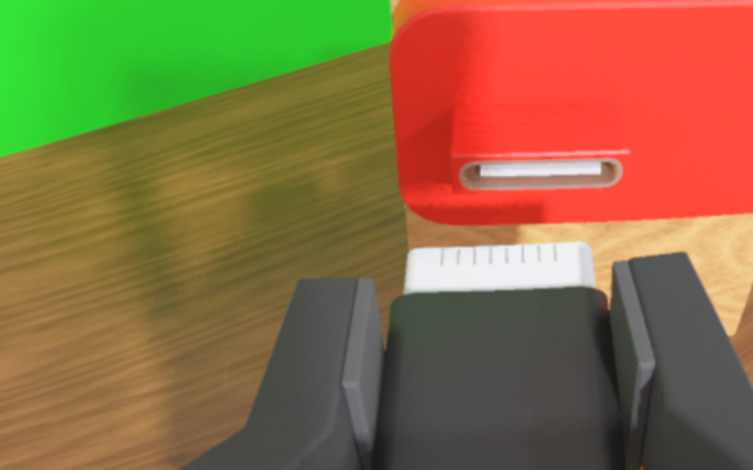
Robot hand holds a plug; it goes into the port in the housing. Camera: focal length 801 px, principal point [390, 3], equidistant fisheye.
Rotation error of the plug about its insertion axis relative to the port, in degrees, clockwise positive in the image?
-3.2
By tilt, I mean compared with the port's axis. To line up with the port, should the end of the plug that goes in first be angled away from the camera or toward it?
away
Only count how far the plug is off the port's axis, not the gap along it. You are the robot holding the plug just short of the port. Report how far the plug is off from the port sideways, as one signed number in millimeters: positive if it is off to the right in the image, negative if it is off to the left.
-8 mm
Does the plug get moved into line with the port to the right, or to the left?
right
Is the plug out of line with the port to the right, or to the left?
left
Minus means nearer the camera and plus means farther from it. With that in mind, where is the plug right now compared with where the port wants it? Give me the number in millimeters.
-8 mm
